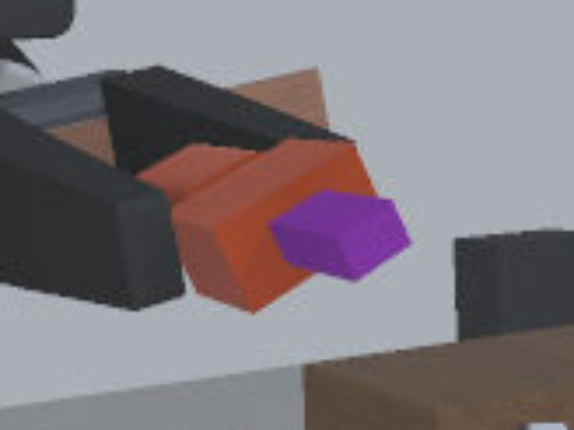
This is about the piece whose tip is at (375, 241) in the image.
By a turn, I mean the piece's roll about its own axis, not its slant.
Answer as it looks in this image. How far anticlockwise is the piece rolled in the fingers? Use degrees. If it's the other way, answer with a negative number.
15
